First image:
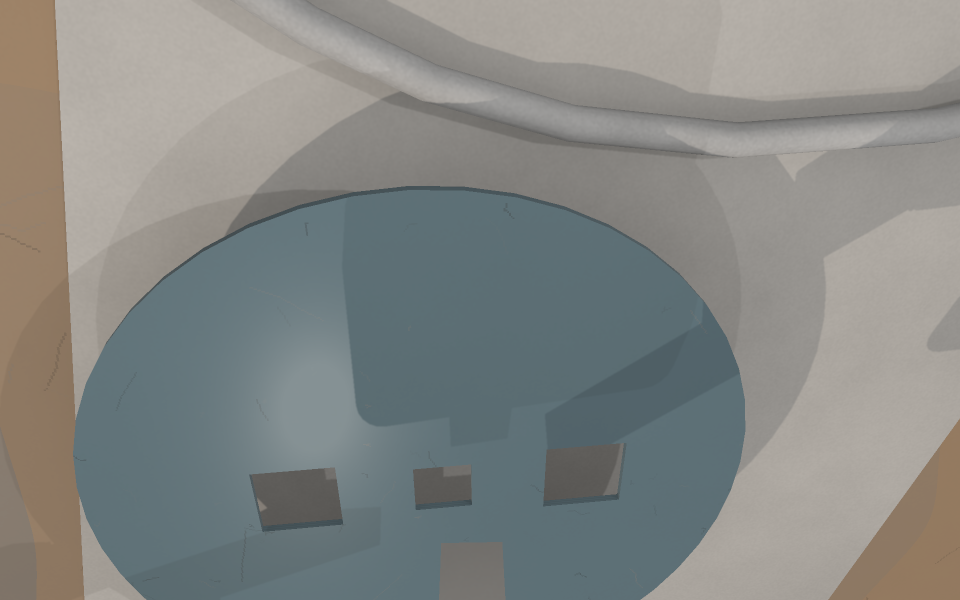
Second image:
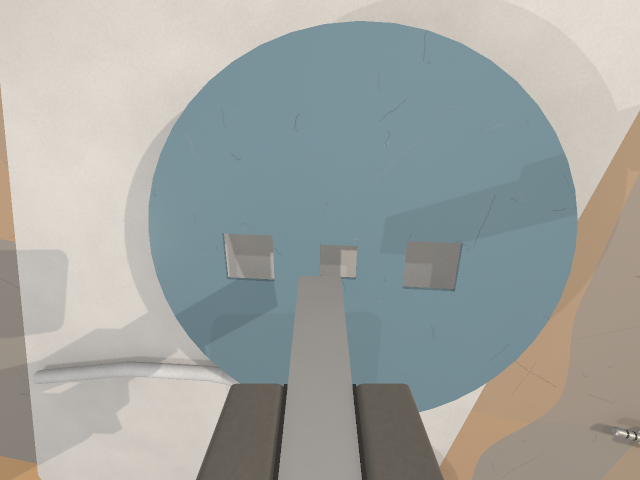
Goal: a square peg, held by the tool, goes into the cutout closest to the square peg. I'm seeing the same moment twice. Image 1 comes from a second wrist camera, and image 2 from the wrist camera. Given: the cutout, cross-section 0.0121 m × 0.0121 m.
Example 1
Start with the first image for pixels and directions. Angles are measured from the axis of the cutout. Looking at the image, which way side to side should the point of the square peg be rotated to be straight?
Left
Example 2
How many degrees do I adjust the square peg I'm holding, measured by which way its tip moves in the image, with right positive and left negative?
-5.4°
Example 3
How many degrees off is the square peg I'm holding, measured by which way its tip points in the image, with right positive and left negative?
5.4°
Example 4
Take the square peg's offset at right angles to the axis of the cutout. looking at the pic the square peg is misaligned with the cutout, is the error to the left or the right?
to the right
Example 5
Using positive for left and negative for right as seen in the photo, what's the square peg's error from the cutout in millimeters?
-4 mm
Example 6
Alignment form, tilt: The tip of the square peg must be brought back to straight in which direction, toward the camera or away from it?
The tip must be brought back 5.2° toward the camera.
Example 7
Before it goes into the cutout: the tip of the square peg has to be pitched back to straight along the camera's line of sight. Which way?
Toward the lens
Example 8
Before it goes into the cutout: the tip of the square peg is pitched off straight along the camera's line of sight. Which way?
Away from the lens
